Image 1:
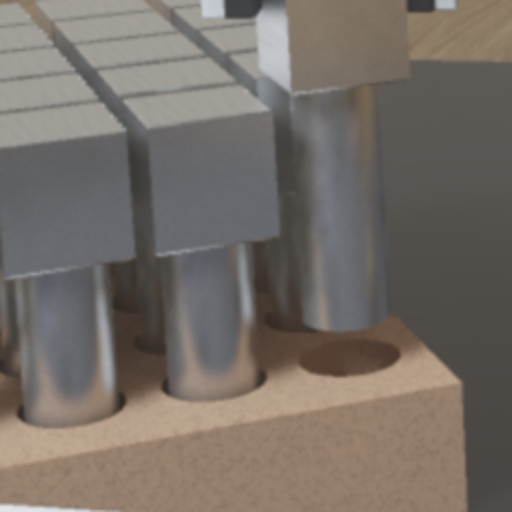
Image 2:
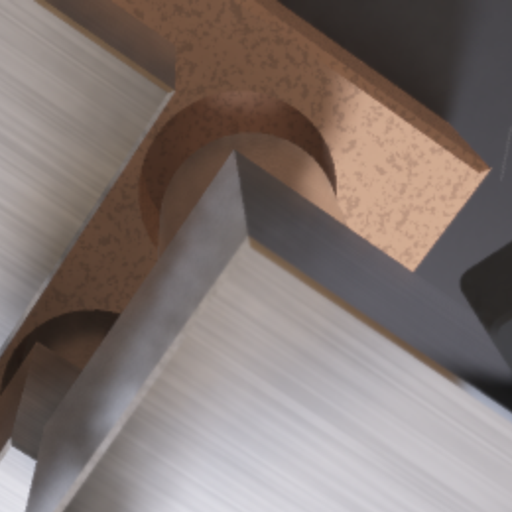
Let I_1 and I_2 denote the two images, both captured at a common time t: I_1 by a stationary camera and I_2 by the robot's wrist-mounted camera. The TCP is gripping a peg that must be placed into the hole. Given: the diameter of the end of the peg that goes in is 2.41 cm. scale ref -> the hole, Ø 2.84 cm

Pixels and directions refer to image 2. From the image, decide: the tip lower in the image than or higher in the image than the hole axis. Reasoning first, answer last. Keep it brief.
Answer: Tip at (248, 222), hole at (237, 192)
Gap along the axis ≈ 12.8 mm
Pushed straight in, it lands at (244, 202)
Its miss has a component of 9.5 px toward the bottom of the picture
Scale that way ≈ 7.0 px/mm
Offset = 9.5 / 7.0 = 1.4 mm
Answer: lower
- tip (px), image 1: (347, 315)
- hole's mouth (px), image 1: (349, 357)
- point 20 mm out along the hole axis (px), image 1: (346, 288)
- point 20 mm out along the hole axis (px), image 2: (242, 224)
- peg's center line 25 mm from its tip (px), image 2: (256, 269)
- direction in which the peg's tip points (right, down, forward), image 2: [0.04, -0.41, 0.91]
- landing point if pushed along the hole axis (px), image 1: (349, 360)
